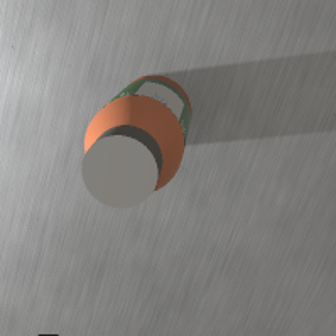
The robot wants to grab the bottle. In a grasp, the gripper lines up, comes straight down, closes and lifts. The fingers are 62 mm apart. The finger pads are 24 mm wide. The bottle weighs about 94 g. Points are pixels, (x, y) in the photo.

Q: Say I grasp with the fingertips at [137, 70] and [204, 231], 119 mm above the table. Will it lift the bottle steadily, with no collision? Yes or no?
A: No
